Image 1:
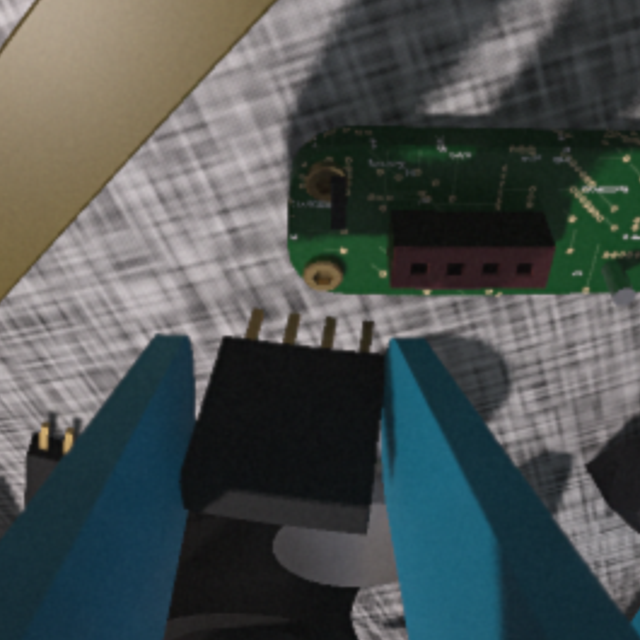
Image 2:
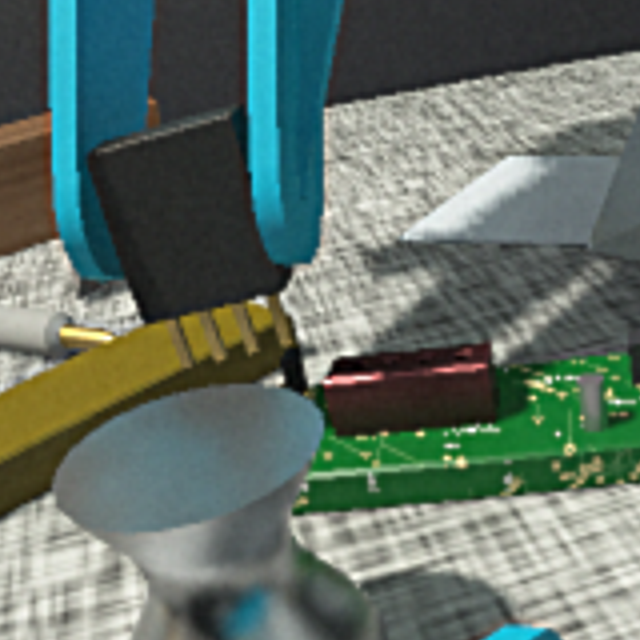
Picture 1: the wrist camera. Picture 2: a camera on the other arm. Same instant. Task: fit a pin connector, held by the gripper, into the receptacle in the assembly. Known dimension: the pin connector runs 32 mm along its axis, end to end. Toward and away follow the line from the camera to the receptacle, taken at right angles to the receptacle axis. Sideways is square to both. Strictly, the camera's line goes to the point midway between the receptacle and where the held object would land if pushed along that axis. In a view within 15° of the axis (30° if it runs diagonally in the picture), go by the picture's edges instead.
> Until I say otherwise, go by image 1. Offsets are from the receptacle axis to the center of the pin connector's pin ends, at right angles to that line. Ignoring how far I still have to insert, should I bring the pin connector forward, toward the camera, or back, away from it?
I should bring it forward.

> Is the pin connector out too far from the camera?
Yes

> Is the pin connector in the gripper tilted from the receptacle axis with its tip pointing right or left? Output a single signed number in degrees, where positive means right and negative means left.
+7.0

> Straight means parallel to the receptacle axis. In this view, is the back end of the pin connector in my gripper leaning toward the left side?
Yes

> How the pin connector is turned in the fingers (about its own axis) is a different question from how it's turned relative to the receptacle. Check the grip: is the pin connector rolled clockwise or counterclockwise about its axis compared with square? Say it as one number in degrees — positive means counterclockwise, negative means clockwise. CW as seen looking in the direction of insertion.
0.0
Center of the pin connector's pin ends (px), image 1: x=312, y=318
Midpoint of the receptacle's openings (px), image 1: x=473, y=270
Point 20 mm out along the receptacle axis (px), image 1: x=494, y=375
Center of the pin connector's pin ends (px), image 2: x=238, y=354
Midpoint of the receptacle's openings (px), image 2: x=407, y=360
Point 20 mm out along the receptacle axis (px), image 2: x=382, y=222
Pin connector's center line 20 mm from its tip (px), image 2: x=189, y=215
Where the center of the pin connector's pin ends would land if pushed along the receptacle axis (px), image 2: x=247, y=390
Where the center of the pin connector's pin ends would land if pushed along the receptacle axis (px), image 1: x=313, y=292
